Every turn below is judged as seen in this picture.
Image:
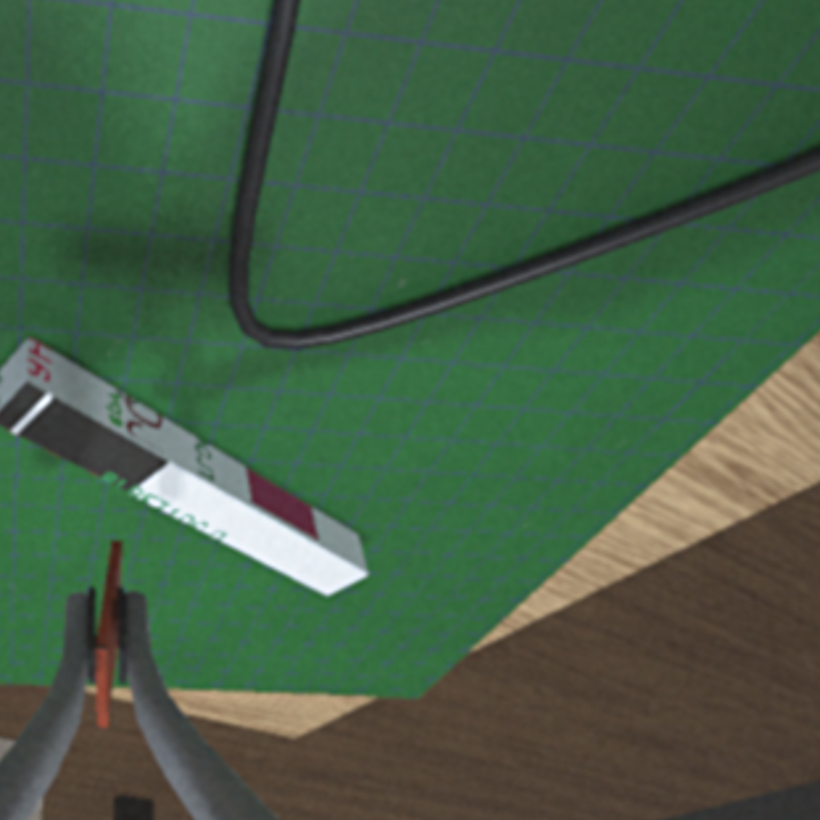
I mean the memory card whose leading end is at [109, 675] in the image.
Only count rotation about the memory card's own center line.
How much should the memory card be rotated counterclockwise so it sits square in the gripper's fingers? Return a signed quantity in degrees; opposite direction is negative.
8

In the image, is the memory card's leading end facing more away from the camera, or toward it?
Away

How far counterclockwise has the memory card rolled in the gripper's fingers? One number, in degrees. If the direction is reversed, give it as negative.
-8
